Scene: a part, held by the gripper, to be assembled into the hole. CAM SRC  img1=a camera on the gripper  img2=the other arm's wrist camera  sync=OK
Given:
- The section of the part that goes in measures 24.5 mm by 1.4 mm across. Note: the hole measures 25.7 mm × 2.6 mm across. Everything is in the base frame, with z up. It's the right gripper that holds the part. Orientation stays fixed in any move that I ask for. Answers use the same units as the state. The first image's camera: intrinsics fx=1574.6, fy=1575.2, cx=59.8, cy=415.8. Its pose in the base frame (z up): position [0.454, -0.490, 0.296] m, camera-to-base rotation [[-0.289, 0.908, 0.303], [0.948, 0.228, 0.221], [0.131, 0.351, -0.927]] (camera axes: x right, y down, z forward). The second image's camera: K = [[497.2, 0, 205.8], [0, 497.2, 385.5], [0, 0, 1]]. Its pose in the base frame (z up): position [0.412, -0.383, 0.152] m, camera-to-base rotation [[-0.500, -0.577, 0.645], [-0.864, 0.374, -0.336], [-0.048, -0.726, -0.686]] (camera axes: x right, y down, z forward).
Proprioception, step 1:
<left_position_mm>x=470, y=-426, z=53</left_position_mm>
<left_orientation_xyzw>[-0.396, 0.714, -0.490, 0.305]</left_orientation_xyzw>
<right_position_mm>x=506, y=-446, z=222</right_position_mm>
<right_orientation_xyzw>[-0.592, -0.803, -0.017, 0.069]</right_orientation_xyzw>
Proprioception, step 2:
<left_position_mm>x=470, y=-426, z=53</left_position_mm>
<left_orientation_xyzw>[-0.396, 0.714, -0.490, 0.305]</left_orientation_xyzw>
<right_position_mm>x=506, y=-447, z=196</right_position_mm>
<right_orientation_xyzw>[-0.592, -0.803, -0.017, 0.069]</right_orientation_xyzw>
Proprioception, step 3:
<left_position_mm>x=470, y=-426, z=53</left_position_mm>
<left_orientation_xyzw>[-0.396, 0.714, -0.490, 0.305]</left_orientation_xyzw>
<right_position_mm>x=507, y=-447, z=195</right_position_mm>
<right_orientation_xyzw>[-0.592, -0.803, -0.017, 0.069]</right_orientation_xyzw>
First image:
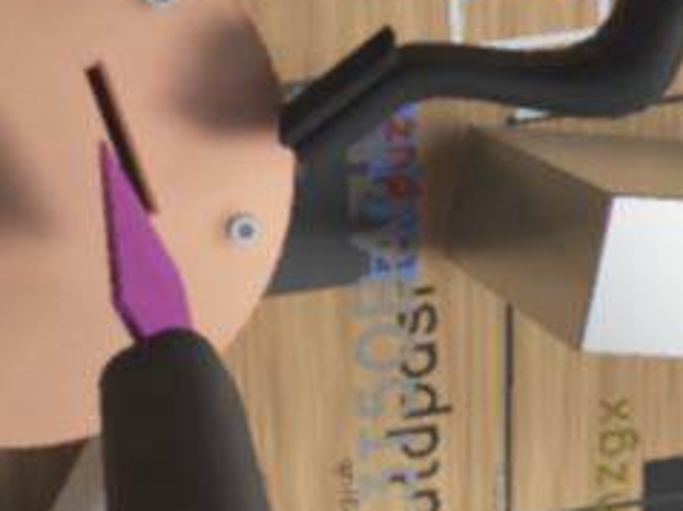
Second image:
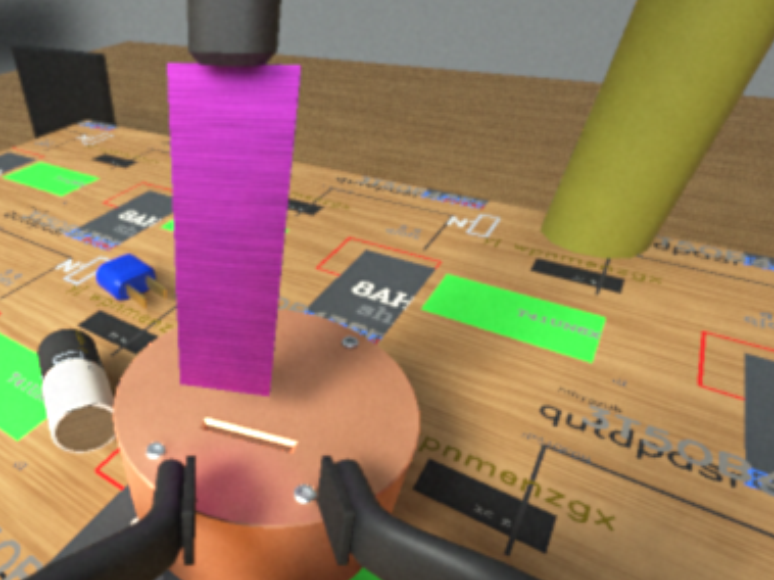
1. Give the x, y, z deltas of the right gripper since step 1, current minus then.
x=1, y=-1, z=-27
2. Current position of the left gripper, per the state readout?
x=470, y=-426, z=53
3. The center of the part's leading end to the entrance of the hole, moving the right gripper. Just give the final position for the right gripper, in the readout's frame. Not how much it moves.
x=500, y=-450, z=181
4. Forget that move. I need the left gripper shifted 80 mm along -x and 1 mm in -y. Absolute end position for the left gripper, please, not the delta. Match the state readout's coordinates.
x=390, y=-427, z=53
